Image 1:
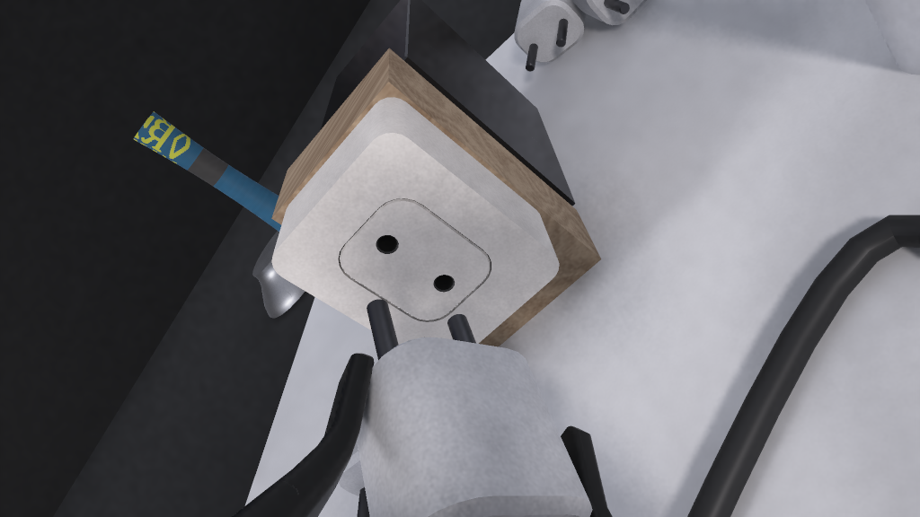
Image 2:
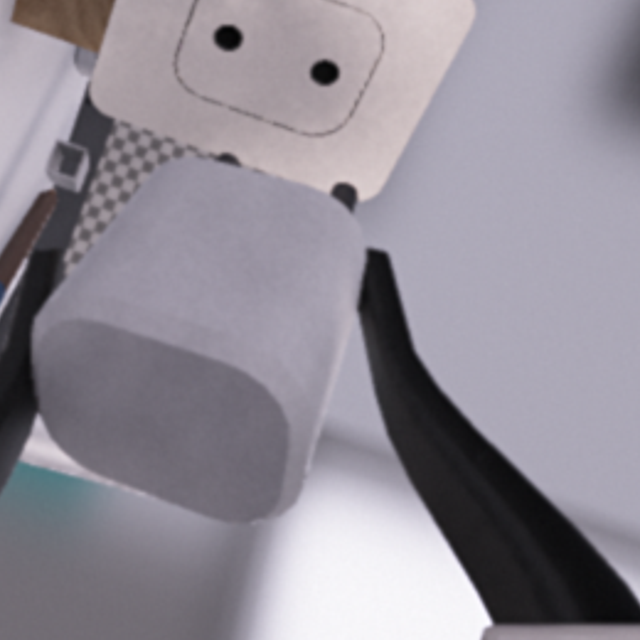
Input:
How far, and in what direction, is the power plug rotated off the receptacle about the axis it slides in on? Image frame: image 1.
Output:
15 degrees counterclockwise
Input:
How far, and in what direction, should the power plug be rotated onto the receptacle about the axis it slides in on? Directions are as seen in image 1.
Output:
15 degrees clockwise
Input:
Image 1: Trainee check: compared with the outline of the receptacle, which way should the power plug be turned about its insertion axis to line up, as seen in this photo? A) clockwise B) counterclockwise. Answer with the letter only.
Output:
A
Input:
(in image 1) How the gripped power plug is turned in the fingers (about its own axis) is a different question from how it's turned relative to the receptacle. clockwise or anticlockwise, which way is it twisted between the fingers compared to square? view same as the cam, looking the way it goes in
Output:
clockwise
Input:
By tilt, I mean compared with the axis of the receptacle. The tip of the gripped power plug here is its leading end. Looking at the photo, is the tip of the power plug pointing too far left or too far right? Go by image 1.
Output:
It's pointing too far left.
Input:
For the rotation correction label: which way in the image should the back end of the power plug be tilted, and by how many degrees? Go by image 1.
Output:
Left, 10°
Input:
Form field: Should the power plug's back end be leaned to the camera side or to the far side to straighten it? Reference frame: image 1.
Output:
The back end should be leaned 8° to the camera side.
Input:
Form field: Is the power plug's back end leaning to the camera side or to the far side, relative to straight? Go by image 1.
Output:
The back end leans 8° to the far side.
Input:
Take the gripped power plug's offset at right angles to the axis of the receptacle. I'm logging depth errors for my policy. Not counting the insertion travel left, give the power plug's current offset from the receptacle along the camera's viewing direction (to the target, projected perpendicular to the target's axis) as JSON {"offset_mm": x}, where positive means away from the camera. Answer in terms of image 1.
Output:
{"offset_mm": -7}
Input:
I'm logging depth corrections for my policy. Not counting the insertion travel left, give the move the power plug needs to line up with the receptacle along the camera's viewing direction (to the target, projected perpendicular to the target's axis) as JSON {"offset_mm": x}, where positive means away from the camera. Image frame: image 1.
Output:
{"offset_mm": 7}
